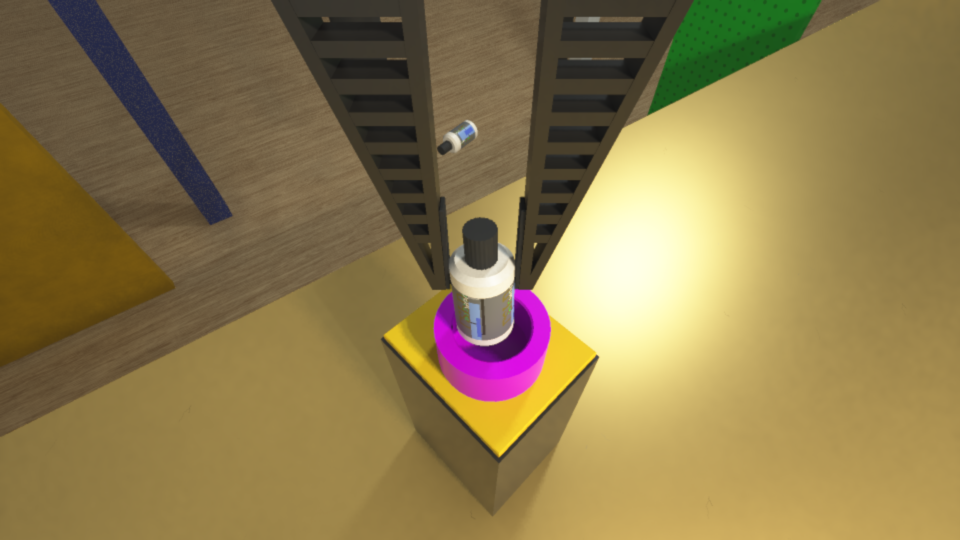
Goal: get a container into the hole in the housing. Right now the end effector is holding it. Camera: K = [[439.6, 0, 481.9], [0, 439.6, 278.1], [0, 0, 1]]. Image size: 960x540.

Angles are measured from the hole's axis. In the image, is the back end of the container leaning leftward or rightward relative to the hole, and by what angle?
Leftward, 2°
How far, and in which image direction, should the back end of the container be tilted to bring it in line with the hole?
2° to the right
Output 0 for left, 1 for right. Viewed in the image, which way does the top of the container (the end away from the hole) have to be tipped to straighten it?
1
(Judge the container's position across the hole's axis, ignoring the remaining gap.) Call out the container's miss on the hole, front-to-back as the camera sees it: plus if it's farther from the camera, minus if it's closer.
-0.7 mm
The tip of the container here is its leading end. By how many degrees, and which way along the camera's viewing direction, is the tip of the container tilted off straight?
5° toward the camera
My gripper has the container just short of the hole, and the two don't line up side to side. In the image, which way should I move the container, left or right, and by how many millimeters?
Right, 2.7 mm
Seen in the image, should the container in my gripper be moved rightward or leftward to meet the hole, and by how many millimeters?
Rightward, 2.7 mm
